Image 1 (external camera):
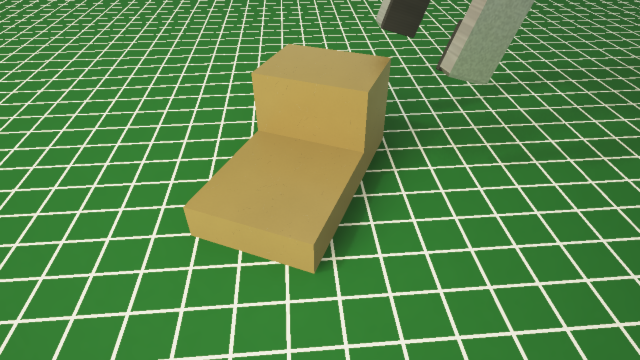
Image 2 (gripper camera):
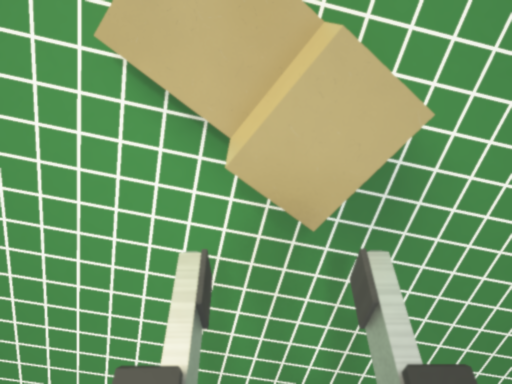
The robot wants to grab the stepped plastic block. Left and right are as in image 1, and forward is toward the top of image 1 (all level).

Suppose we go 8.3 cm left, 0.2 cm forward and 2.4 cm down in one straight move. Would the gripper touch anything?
Yes
